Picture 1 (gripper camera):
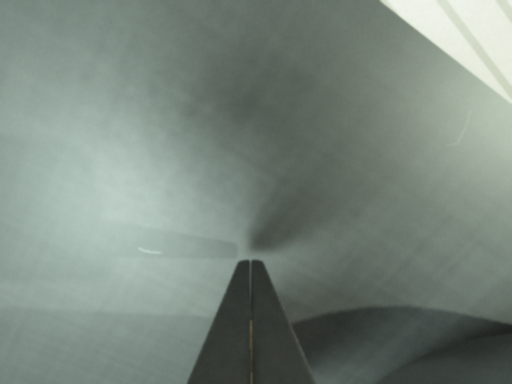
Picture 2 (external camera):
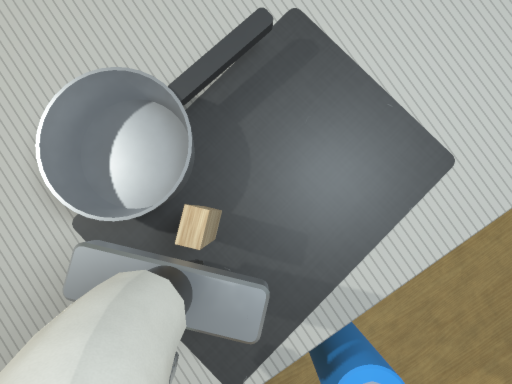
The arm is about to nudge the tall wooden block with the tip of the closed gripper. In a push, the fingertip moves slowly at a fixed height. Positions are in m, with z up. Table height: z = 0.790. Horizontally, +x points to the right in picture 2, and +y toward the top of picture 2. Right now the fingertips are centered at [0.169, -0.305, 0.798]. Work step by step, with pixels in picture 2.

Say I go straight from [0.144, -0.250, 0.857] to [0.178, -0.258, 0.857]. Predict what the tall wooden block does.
Center of mass: [202, 224]
Path: [164, 216] to [198, 224]
The push is 0.067 m up, and the edge of the base is 0.011 m past the center of mass.
Tipping takes table friction over about 0.2, and most tables have more.
Answer: It starts to tip over.
